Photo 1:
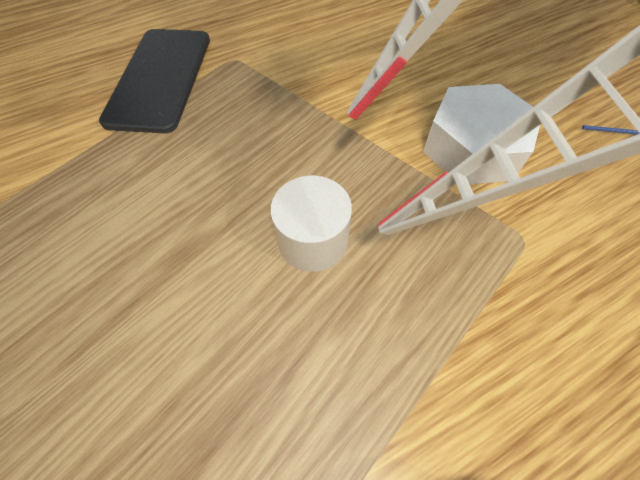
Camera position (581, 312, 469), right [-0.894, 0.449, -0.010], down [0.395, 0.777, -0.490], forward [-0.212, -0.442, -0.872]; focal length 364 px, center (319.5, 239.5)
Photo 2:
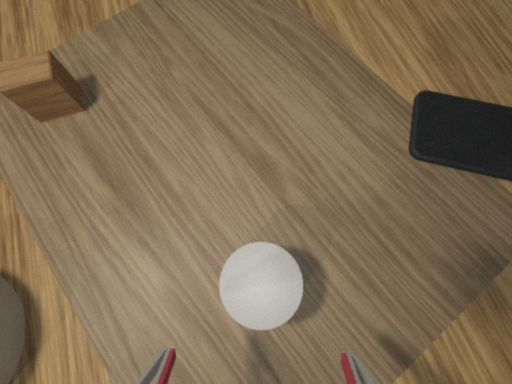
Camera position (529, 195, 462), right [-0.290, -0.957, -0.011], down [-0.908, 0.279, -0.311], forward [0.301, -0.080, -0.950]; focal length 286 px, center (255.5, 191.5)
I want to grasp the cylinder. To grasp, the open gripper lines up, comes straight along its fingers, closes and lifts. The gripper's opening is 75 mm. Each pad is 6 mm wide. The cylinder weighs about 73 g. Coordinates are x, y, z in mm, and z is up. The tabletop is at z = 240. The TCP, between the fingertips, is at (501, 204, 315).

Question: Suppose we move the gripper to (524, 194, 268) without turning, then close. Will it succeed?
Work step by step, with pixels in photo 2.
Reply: Open fingertips: (205, 292) and (322, 295)
Their height above the table: 28 mm
Way in: clear.
The fingers overlap it by 19 mm from their tips.
Width at the pads: 48 mm
Once gripped, the pads press on it about 10° from head-on.
Weight: about 73 g
Center of mass: (260, 284)
The pads can hold that.
Answer: Yes

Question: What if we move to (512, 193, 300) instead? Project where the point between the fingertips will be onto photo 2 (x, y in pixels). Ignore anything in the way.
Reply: (271, 318)

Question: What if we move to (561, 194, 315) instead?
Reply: (243, 224)

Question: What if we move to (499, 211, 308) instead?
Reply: (245, 360)

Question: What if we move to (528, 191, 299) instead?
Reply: (266, 285)

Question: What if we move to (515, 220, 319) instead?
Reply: (214, 335)
